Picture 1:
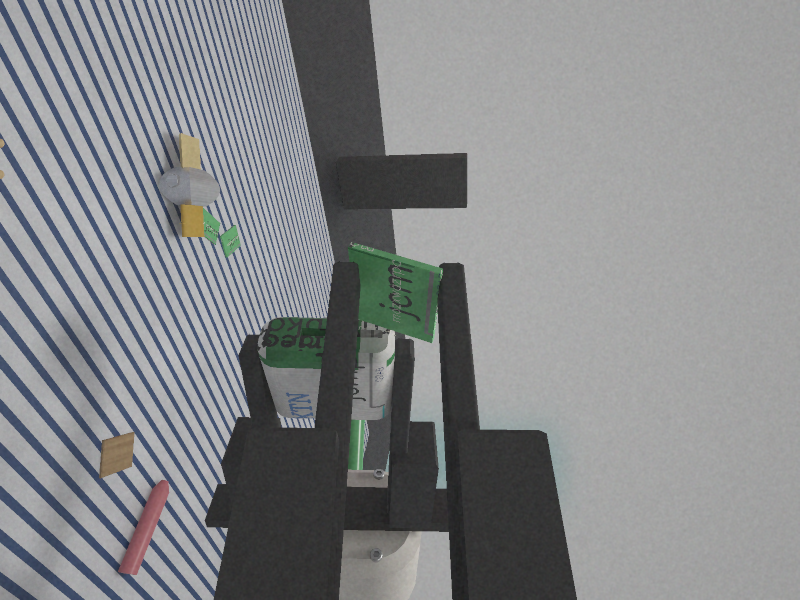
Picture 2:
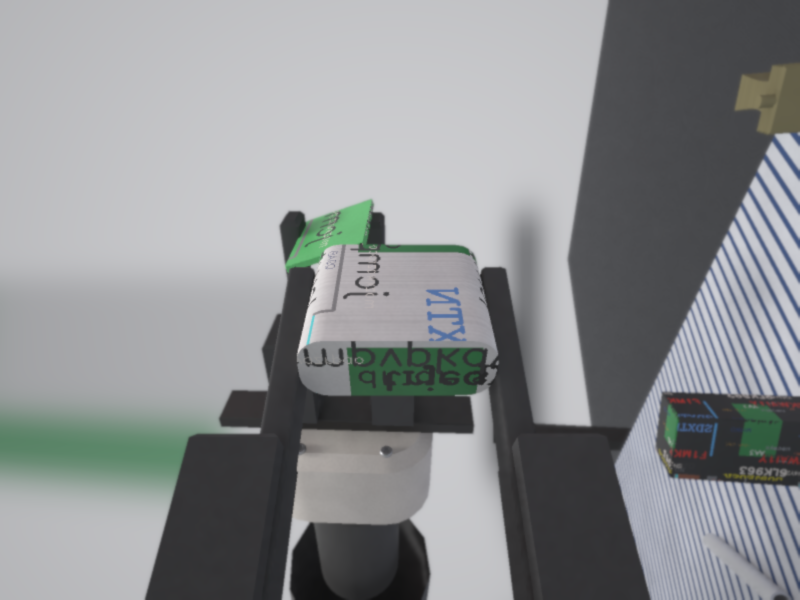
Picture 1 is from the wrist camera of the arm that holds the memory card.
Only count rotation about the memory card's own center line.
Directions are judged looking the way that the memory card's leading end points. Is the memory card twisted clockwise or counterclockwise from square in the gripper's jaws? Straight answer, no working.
clockwise
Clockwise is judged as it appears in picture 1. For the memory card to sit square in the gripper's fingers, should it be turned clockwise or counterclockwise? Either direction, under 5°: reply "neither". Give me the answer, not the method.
counterclockwise
